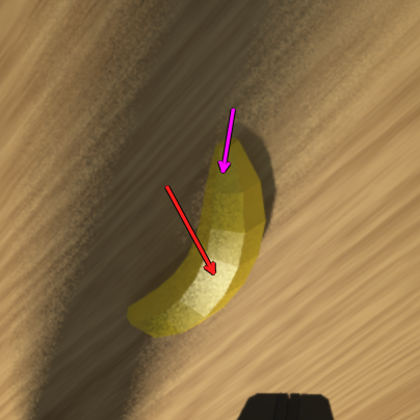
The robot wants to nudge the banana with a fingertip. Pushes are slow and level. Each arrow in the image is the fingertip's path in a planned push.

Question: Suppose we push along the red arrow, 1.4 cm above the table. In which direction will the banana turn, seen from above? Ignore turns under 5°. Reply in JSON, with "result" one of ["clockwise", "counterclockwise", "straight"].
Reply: {"result": "clockwise"}
